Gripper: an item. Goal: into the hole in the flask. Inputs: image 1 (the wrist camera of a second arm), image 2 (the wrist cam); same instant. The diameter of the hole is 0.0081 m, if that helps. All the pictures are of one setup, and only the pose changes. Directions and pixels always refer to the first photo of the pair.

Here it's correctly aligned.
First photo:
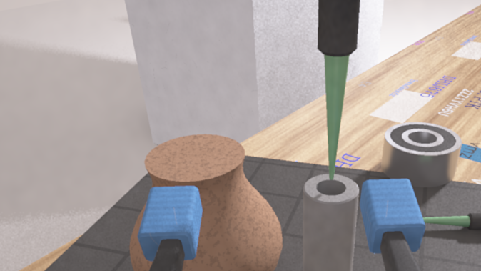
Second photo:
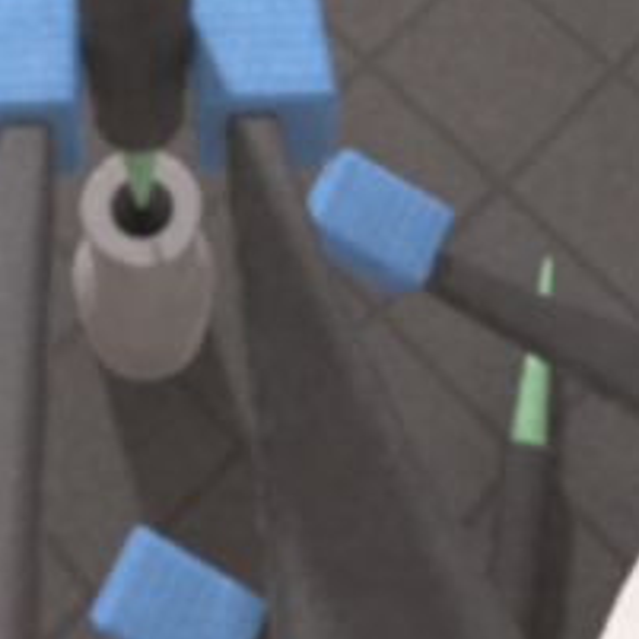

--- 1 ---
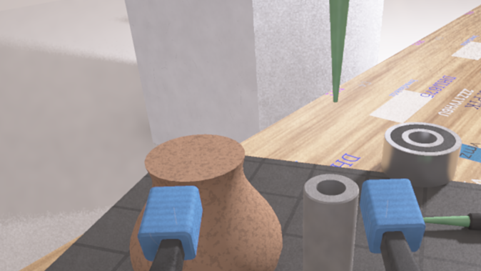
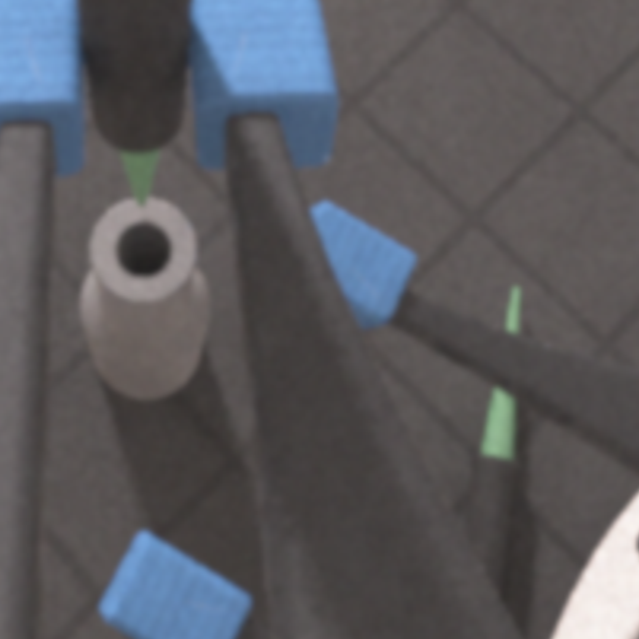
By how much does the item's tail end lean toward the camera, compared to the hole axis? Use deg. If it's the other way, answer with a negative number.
0
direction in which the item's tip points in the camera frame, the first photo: [0.02, 0.83, 0.56]
